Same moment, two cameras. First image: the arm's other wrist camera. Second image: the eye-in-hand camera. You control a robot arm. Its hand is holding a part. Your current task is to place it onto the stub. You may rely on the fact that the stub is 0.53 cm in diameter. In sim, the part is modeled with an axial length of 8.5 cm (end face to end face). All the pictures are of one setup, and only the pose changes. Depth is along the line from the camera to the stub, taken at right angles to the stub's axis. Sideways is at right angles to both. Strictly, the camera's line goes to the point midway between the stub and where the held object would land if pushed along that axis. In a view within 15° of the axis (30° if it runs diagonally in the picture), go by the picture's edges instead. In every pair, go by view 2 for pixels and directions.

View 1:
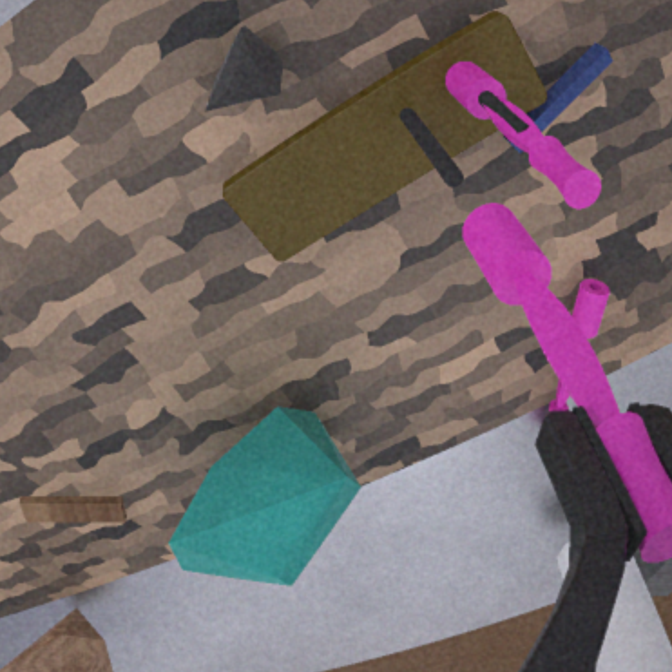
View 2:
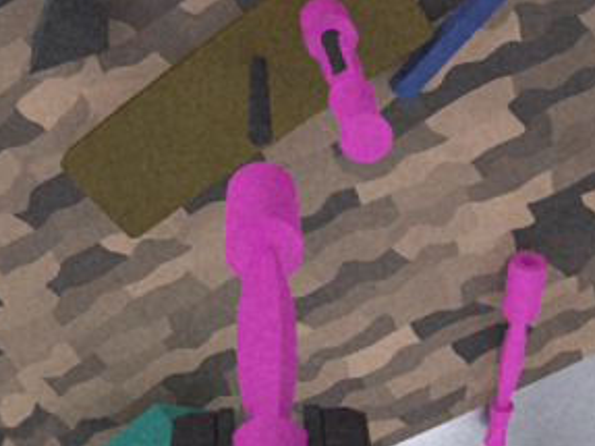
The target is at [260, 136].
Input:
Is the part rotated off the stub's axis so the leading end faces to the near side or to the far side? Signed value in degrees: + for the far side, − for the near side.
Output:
0.0
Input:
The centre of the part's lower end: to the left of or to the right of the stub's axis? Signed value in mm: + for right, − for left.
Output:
0

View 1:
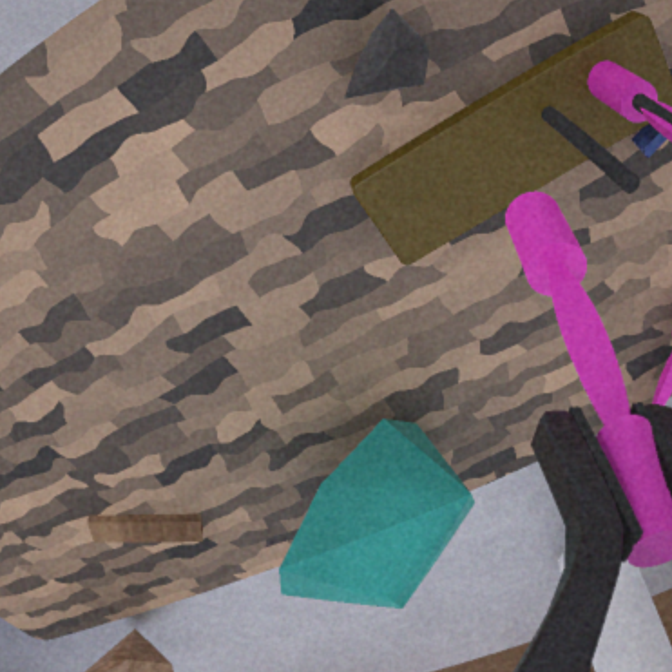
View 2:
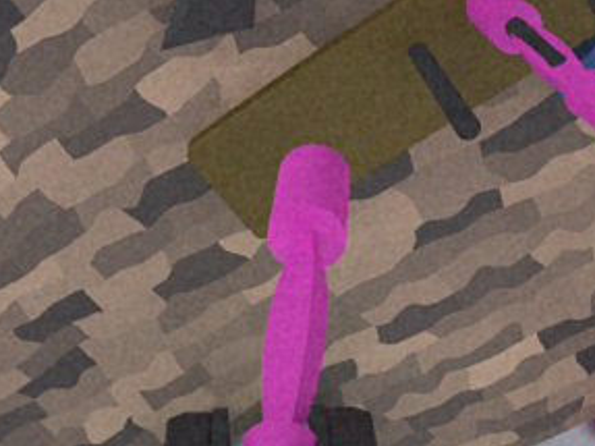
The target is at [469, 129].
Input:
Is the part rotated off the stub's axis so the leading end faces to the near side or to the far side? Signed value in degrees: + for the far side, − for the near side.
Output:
-0.4
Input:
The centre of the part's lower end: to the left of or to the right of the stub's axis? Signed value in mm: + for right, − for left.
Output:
-30

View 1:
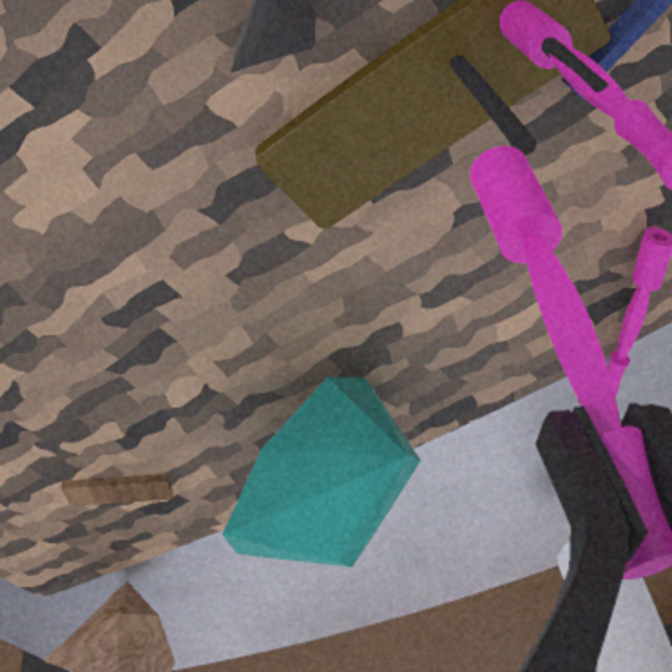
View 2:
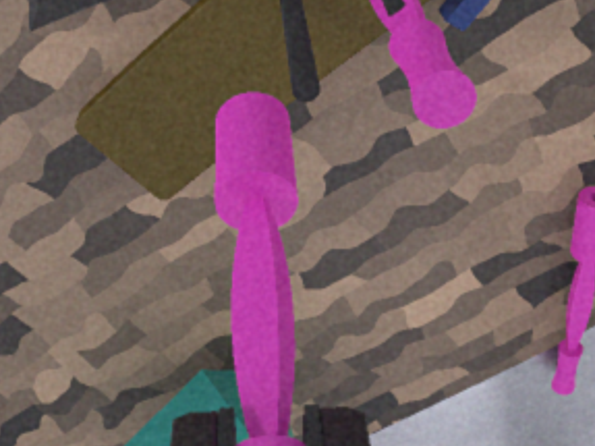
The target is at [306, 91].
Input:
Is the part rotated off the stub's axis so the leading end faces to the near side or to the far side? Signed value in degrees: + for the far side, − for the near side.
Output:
-8.5
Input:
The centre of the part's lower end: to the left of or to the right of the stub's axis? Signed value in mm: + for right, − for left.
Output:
-10

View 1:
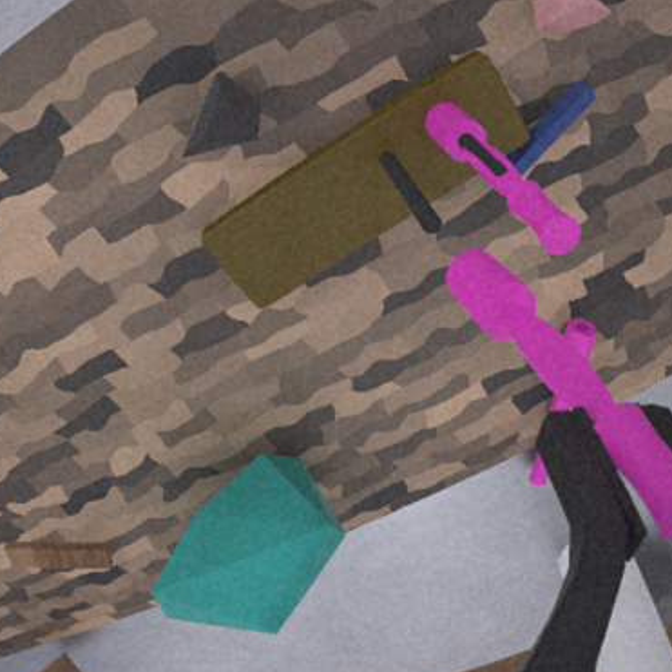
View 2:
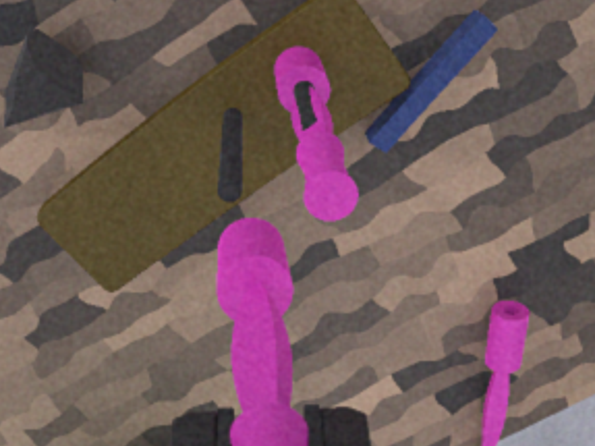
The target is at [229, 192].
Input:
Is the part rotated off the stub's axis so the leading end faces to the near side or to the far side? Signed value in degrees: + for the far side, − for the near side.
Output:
8.2
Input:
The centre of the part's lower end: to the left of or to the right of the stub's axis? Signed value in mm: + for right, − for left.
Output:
4

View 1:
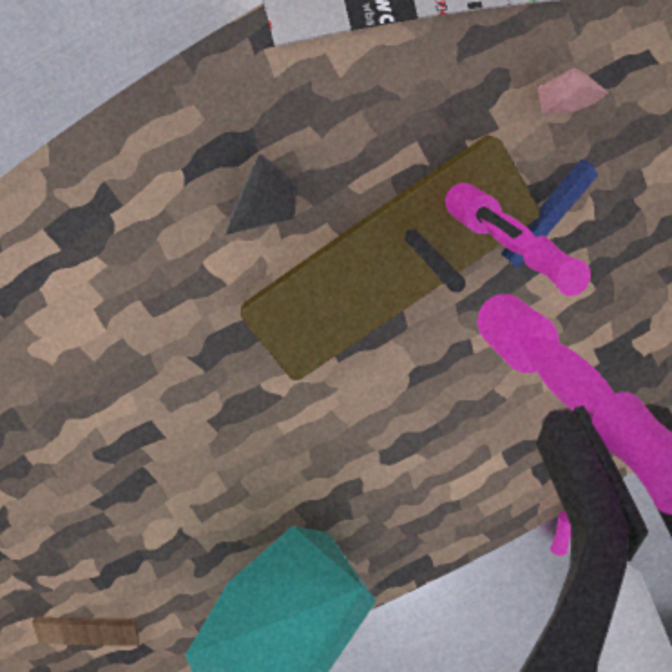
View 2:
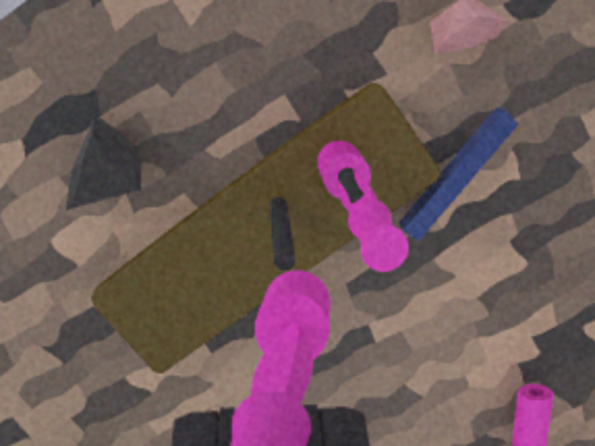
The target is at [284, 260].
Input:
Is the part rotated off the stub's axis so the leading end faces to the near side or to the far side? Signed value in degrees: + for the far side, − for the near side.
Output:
9.0
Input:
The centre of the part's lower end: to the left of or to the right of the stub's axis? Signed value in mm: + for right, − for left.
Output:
2
